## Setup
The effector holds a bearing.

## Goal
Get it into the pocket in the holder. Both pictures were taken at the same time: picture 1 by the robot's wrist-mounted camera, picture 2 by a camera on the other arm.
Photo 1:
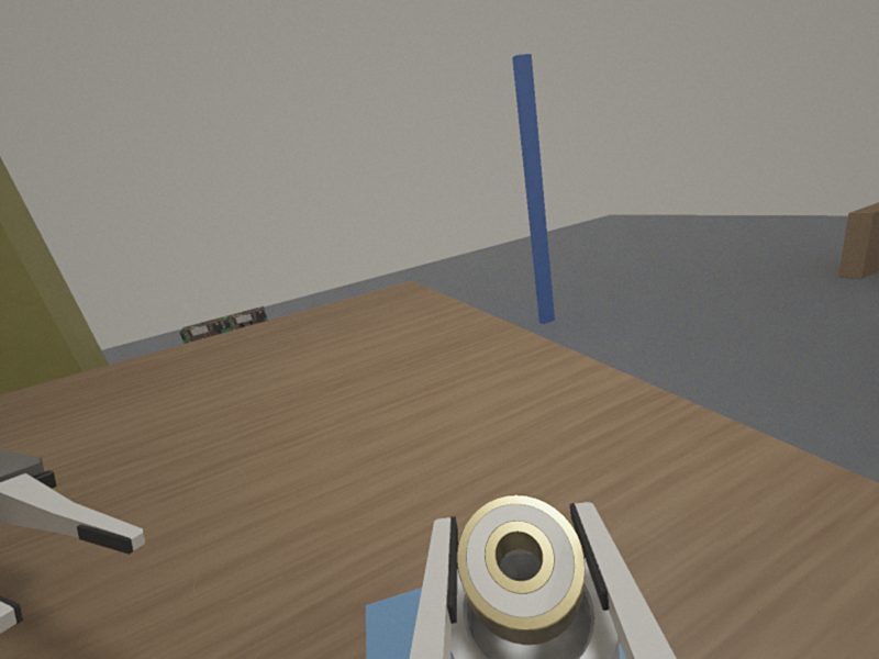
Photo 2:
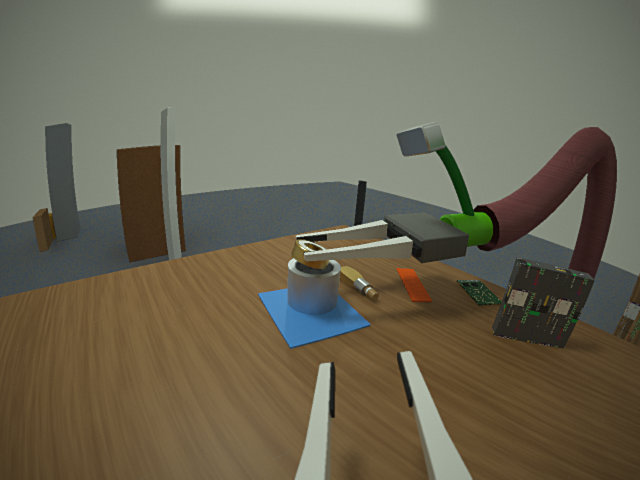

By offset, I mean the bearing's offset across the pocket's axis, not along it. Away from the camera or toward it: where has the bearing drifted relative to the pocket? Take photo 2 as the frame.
Toward it
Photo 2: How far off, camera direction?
1 mm too close to the camera.
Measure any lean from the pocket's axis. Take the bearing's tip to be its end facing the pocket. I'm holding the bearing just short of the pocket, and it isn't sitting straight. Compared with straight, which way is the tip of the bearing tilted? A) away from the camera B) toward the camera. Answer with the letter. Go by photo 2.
B
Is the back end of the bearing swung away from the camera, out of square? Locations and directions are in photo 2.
Yes
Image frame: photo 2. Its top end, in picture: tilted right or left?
right
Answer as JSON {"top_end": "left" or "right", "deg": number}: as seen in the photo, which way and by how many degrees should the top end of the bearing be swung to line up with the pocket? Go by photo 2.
{"top_end": "left", "deg": 17}
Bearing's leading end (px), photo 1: [521, 572]
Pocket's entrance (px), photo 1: [526, 604]
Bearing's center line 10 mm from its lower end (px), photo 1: [519, 559]
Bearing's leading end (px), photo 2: [309, 259]
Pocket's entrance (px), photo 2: [314, 265]
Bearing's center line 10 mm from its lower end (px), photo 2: [312, 250]
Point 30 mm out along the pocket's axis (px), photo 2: [316, 237]
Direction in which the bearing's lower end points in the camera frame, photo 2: [-0.36, 0.90, 0.24]
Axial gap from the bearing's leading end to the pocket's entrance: 6 mm
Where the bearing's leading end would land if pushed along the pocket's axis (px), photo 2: [308, 265]
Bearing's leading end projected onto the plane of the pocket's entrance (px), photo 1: [523, 586]
